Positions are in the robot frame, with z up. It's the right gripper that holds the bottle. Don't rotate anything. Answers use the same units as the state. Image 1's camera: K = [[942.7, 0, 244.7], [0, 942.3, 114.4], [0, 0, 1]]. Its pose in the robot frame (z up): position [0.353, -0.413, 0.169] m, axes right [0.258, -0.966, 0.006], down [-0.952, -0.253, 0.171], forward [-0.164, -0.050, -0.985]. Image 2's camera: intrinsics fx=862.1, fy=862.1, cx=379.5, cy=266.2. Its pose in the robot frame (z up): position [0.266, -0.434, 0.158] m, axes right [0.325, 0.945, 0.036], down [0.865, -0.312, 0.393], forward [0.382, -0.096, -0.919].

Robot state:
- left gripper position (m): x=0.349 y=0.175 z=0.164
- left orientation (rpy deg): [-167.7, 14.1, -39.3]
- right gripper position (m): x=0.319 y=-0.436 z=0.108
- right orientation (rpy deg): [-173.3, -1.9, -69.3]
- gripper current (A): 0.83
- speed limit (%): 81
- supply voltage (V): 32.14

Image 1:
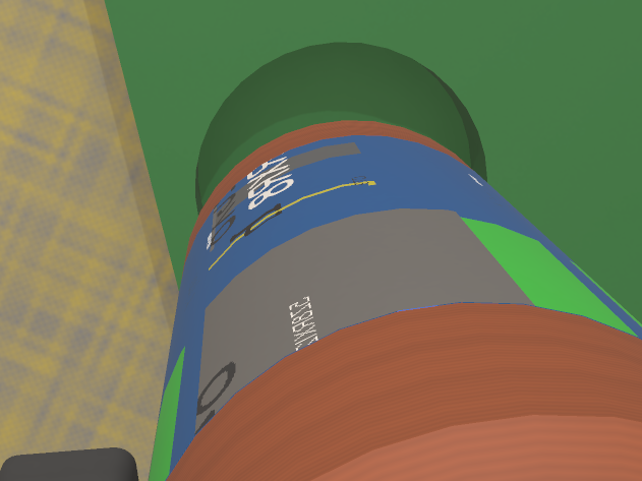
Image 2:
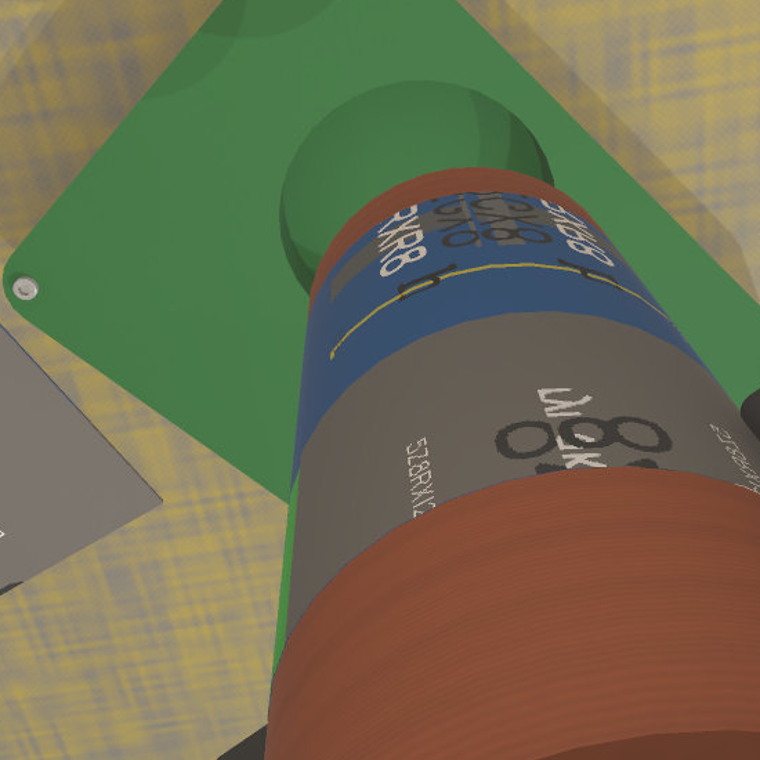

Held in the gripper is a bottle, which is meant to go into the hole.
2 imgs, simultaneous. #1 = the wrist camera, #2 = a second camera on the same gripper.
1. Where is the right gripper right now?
x=0.319 y=-0.436 z=0.108
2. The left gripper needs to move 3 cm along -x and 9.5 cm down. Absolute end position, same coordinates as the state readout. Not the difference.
x=0.319 y=0.175 z=0.069
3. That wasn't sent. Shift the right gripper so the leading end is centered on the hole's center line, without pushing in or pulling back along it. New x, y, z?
x=0.321 y=-0.439 z=0.108
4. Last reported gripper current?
0.83 A
